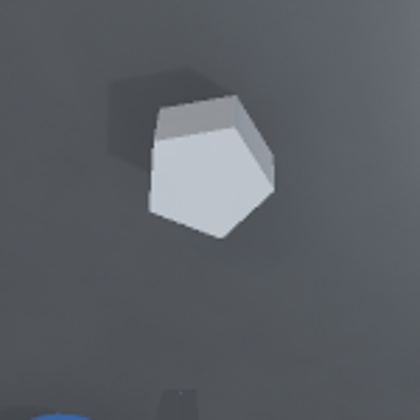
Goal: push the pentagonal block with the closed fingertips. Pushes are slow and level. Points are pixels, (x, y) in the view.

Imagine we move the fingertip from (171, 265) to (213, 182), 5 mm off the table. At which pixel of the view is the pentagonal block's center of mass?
(208, 165)

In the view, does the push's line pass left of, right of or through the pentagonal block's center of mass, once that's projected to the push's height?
Right of it

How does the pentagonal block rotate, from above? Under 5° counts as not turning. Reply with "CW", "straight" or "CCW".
CCW
